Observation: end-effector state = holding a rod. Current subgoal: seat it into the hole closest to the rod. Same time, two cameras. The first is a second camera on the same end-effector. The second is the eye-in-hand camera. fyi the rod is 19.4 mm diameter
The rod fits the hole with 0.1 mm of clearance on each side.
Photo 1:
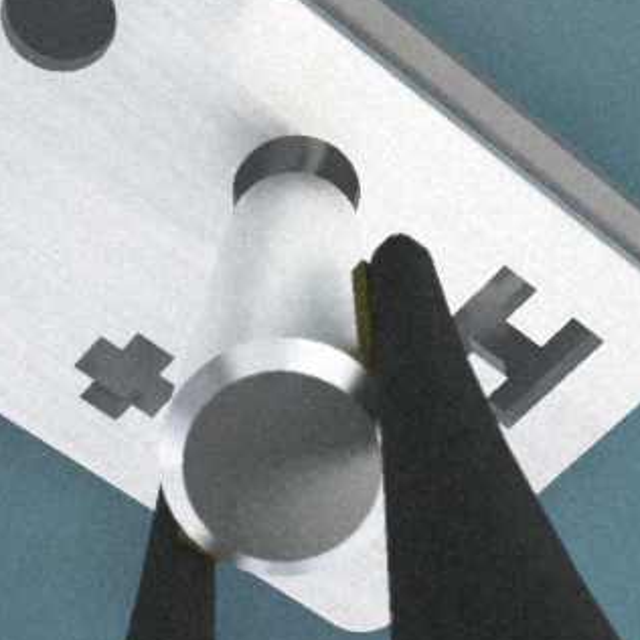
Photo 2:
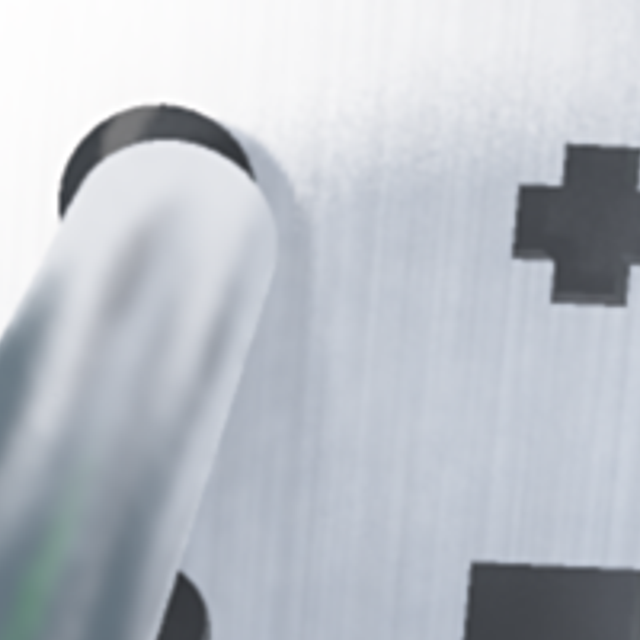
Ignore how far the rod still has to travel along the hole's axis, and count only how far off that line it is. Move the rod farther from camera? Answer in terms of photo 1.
No

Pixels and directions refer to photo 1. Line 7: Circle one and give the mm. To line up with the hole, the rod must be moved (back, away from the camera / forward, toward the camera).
Forward, toward the camera, 1 mm

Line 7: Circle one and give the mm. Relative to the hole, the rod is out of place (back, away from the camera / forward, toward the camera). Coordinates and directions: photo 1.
Back, away from the camera, 1 mm

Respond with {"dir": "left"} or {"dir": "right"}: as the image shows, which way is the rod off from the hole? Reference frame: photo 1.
{"dir": "left"}

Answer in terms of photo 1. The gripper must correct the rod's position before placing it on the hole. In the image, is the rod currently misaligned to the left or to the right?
To the left

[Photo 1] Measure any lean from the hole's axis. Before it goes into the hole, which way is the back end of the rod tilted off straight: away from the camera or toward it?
The back end is tilted 18° toward the camera.

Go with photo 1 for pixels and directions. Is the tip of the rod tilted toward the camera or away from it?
away
